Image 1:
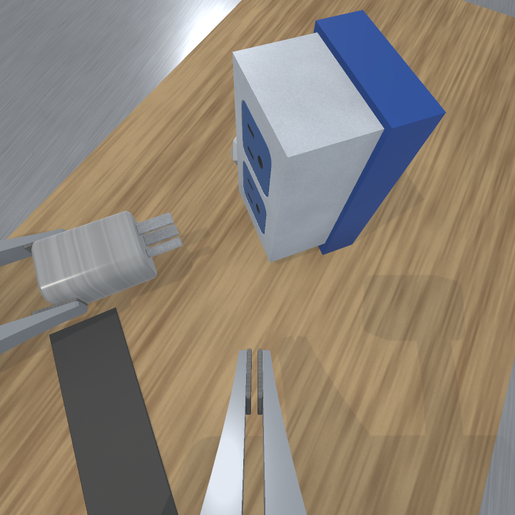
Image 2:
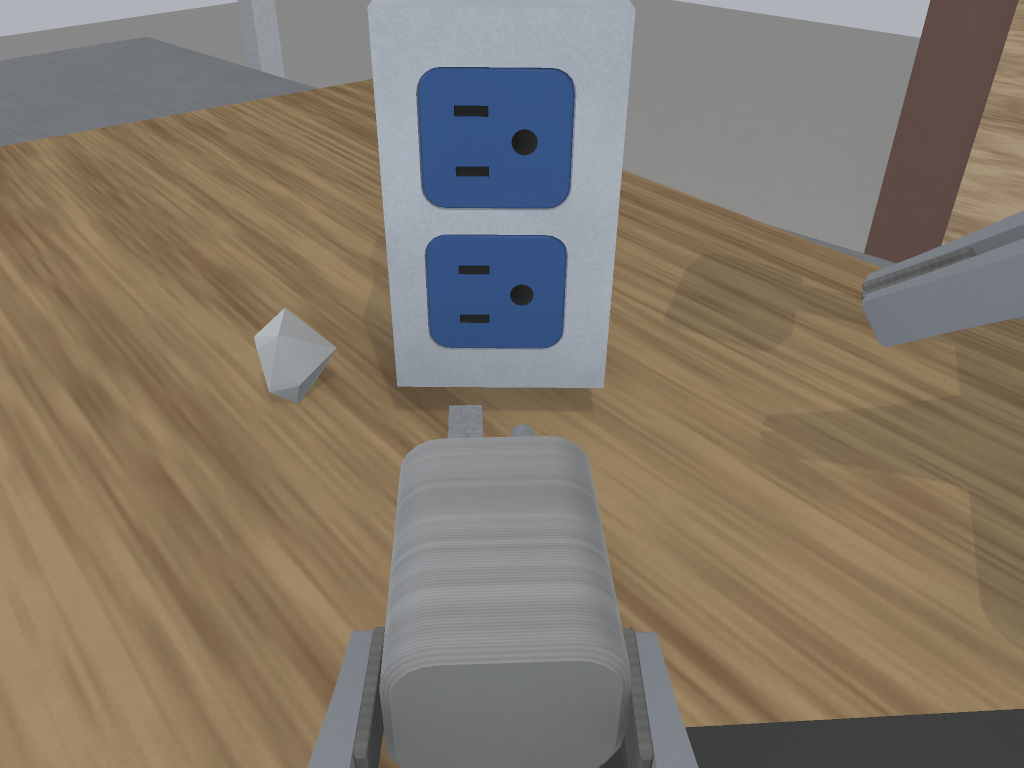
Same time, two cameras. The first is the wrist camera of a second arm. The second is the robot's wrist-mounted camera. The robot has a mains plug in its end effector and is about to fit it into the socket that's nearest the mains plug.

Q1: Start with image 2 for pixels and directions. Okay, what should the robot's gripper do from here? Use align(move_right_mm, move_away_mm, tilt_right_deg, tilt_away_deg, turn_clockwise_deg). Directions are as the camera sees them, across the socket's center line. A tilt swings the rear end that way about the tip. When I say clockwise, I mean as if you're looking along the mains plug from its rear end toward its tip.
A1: align(0.0, -8.3, -3, 0, 0)
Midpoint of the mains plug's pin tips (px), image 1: (177,231)
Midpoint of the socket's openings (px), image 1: (253,199)
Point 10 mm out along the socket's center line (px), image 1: (235,205)
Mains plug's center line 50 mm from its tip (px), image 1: (80,266)
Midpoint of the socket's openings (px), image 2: (496,294)
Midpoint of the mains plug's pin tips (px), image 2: (492,433)
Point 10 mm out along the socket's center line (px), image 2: (495,316)
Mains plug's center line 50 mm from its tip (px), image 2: (502,638)
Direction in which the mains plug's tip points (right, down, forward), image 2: [-0.05, -0.55, 0.83]
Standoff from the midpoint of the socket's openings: 42.1 mm
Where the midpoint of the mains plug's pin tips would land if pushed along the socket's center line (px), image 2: (495,326)
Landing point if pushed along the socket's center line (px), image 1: (253,207)
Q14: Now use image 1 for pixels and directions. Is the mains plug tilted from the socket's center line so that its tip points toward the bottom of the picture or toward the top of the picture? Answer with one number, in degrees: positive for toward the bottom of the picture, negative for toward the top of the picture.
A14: -2
